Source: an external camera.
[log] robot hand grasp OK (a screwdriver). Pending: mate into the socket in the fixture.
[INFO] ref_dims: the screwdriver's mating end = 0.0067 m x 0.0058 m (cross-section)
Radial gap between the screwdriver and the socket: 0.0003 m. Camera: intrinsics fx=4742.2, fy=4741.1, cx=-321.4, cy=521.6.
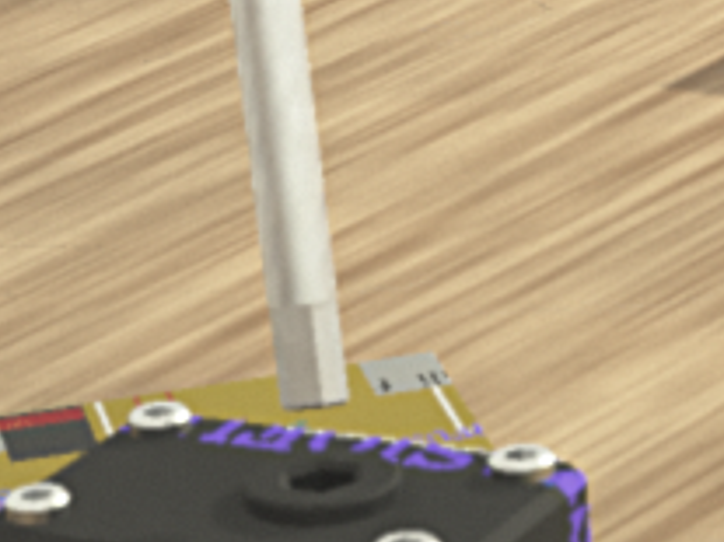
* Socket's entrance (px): (321, 475)
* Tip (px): (315, 407)
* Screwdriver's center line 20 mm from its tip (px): (289, 198)
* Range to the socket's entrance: 45.9 cm
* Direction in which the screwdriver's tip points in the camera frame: [0.13, 0.99, 0.07]
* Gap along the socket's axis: 7 mm
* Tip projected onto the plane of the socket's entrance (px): (321, 476)

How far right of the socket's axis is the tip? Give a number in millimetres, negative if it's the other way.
0

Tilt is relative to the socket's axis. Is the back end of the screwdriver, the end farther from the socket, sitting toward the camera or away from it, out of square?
Away from it

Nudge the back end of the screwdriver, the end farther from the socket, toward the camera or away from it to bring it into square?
Toward the camera

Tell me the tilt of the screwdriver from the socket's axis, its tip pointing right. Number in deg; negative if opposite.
+2
